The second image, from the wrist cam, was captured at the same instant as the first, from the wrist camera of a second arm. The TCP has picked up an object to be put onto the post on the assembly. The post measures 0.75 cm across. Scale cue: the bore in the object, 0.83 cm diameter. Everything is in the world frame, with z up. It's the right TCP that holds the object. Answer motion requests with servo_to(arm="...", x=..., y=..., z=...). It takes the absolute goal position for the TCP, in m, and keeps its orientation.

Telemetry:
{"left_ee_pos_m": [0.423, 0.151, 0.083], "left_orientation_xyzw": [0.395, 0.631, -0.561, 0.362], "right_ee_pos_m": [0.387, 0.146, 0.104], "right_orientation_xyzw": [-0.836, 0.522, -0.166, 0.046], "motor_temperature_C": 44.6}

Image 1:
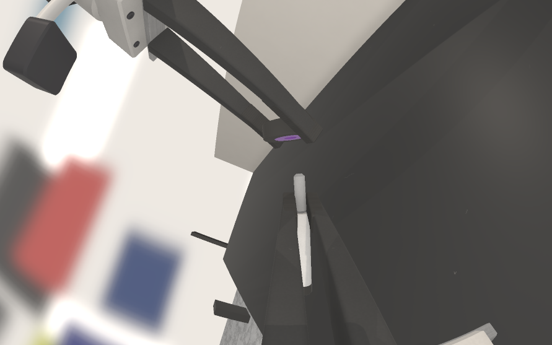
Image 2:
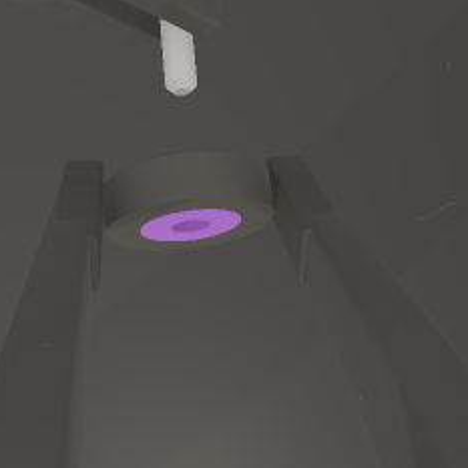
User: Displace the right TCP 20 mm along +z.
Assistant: servo_to(arm="right", x=0.387, y=0.146, z=0.124)
